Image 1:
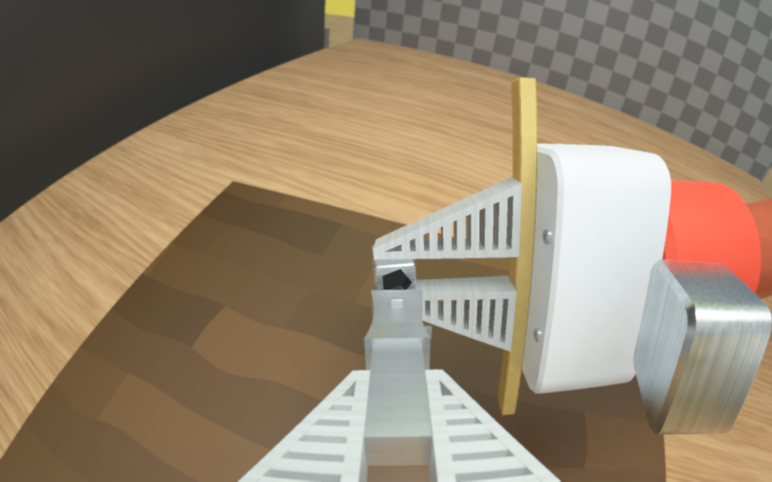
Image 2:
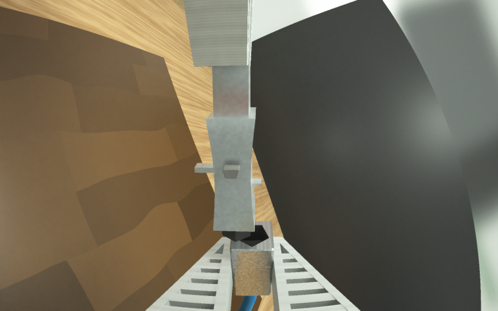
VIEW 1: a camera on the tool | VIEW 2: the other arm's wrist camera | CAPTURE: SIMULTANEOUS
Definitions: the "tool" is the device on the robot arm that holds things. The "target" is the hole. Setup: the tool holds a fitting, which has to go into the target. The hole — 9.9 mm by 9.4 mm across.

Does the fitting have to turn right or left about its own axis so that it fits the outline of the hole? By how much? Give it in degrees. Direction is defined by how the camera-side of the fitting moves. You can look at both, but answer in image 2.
Right, 1°
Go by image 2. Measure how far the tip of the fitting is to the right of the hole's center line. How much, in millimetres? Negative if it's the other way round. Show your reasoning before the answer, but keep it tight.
Tip at (236, 233), hole at (252, 234)
Gap along the axis ≈ 0.5 mm
Pushed straight in, it lands at (236, 234)
Its miss has a component of 15.2 px left
Scale that way ≈ 3.32 px/mm
Offset = 15.2 / 3.32 = 4.6 mm
=> -4.6
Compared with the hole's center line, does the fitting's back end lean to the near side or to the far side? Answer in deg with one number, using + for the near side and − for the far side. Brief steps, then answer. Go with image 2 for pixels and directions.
Tip at (236, 233)
30 mm back along its center line: (233, 136)
If it were straight, that would be at (232, 139)
The difference has a component of 4.5 px to the far side
At about 1.49 px/mm, that's 4.5 / 1.49 = 3.0 mm
Its back end leans asin(3.0 / 30) = 6° that way, so its tip points to the near side
=> -6
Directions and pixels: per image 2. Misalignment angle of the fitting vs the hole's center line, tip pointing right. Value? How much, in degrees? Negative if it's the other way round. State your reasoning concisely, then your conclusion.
Tip at (236, 233)
30 mm back along its center line: (233, 136)
If it were straight, that would be at (232, 139)
The difference has a component of 1.3 px right
At about 4.06 px/mm, that's 1.3 / 4.06 = 0.3 mm
Its back end leans asin(0.3 / 30) = 1° that way, so its tip points left
=> -1
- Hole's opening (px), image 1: (396, 283)
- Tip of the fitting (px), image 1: (397, 296)
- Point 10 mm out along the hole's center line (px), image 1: (399, 296)
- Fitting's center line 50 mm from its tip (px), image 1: (397, 391)
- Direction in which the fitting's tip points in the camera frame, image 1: [0.02, -0.29, 0.96]
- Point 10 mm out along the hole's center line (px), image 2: (251, 208)
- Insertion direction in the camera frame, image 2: [0.01, 0.90, 0.44]
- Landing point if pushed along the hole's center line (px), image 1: (396, 296)
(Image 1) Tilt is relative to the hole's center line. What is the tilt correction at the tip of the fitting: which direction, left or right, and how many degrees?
Left, 6°
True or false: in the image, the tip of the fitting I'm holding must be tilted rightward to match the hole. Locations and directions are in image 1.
False
